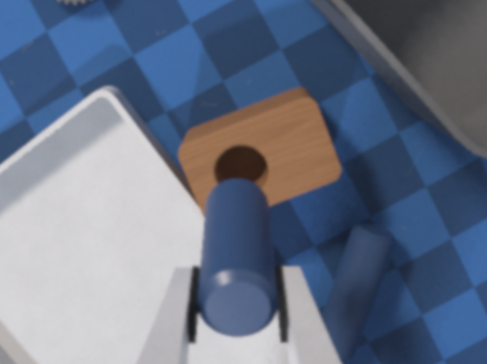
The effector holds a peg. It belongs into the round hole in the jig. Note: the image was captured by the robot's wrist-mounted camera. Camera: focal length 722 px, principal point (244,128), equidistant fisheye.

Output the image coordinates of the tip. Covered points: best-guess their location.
(237,204)

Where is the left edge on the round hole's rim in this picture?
(215,171)

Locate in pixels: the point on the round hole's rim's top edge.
(241,145)

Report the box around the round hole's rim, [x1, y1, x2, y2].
[215, 145, 268, 197]

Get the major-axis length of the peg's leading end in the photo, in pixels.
49

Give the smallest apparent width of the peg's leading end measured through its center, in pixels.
44

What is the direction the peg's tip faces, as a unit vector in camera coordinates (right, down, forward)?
[-0.01, -0.32, 0.95]

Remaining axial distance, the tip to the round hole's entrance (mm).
Unclear from nearly end-on: about 28 to 54 mm. A side view would settle it.

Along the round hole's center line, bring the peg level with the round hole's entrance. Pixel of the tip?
(239,171)

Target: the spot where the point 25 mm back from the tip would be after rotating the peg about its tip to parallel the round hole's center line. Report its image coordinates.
(235,230)

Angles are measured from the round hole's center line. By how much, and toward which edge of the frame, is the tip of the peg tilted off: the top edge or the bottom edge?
8.9° toward the top edge

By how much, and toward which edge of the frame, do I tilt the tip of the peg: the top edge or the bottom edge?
8.9° toward the bottom edge

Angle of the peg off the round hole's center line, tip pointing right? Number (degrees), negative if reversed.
-1.1

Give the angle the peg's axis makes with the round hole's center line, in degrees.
9.0
